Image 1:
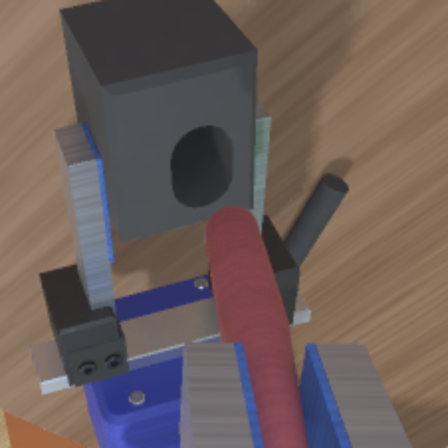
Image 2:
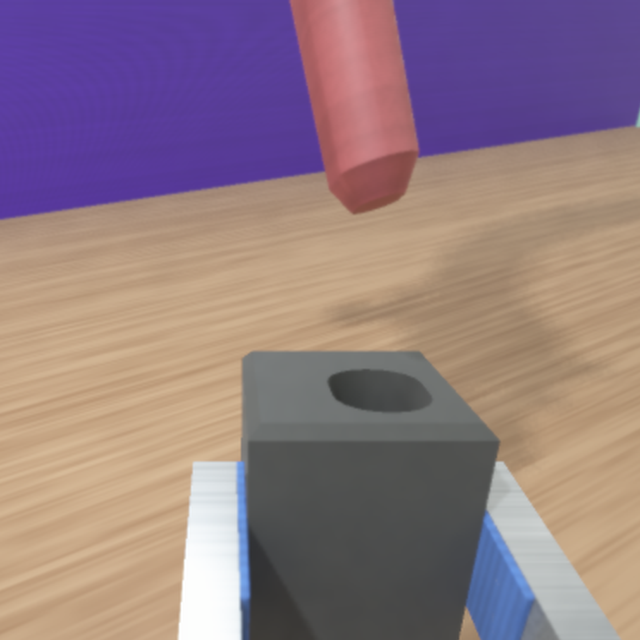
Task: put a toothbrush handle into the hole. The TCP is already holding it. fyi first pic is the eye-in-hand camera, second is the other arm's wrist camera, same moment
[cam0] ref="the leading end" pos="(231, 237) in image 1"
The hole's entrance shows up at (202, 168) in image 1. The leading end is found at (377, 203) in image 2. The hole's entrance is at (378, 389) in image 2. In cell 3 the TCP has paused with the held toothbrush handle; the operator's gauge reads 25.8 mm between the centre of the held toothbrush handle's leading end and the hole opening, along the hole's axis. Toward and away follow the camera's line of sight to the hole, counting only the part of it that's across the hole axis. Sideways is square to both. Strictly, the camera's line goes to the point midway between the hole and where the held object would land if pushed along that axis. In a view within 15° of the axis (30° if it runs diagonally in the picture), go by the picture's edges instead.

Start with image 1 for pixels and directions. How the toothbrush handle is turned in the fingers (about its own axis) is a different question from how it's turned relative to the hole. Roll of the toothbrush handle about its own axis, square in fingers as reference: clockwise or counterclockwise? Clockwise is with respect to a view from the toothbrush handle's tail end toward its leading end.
counterclockwise
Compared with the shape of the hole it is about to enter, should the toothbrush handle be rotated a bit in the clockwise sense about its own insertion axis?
Yes
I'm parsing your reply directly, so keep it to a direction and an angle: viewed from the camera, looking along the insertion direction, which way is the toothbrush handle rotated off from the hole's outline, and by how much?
counterclockwise 2.9°
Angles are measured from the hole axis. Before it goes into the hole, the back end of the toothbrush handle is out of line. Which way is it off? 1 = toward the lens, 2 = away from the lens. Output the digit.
1
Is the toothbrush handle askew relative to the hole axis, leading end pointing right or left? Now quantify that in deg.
6.9 degrees right
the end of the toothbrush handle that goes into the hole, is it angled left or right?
right
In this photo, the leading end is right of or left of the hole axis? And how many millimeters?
2.5 mm left
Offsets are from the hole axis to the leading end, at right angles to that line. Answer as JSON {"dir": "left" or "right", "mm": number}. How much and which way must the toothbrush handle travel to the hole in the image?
{"dir": "right", "mm": 2.5}
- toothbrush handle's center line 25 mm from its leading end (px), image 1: (244, 293)
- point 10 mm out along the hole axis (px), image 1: (217, 192)
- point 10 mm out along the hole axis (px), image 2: (385, 322)
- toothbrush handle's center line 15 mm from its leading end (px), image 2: (354, 83)
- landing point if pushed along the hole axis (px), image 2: (359, 388)
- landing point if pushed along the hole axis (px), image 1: (190, 171)
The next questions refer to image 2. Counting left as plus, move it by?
-2.7 mm
